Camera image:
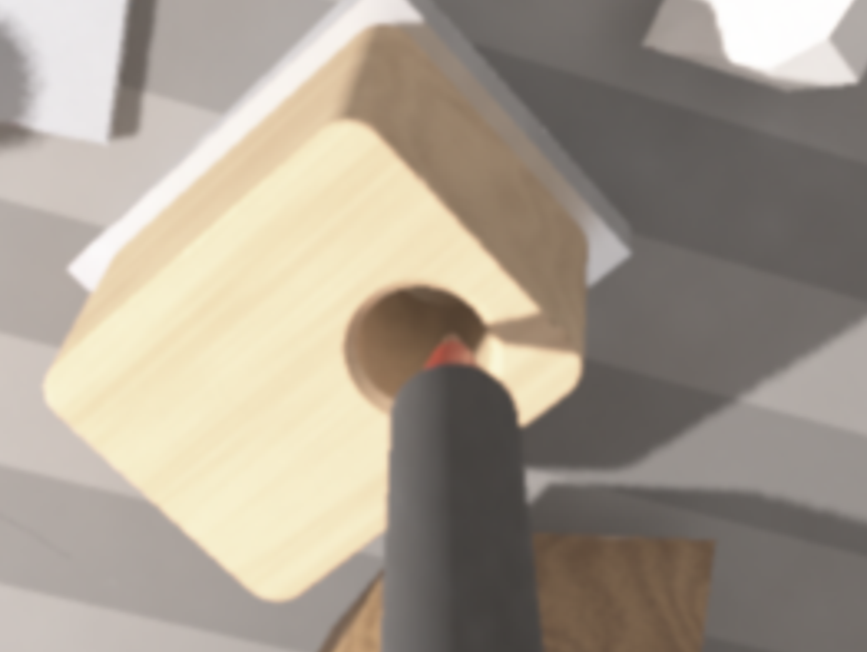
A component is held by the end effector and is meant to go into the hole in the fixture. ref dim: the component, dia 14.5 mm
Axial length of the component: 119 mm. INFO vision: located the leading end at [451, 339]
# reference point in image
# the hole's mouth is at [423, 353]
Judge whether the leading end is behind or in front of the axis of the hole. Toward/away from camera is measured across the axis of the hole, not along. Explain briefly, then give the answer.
Leading end at [451, 339], hole at [423, 353]
Gap along the axis ≈ 1.4 mm
Pushed straight in, it lands at [452, 334]
Its miss has a component of 24.7 px toward the viewer
Scale that way ≈ 7.38 px/mm
Offset = 24.7 / 7.38 = 3.3 mm
Final answer: in front
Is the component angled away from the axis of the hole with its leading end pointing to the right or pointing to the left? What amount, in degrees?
4° left
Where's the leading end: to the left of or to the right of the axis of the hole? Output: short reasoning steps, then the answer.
Leading end at [451, 339], hole at [423, 353]
Gap along the axis ≈ 1.4 mm
Pushed straight in, it lands at [452, 334]
Its miss has a component of 25.4 px to the right
Scale that way ≈ 8.18 px/mm
Offset = 25.4 / 8.18 = 3.1 mm
Final answer: right
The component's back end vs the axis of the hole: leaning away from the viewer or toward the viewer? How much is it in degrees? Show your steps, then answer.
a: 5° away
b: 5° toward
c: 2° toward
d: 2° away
If it were straight, the component would be seen about 26° from end-on
It's seen about 21° from end-on
Its back end leans 26 - 21 = 5° toward the viewer, so its leading end points away from the viewer
Final answer: b
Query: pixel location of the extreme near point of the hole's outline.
[434, 291]
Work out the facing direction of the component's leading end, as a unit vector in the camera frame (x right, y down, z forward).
[-0.03, -0.50, 0.87]
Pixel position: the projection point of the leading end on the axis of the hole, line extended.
[422, 358]
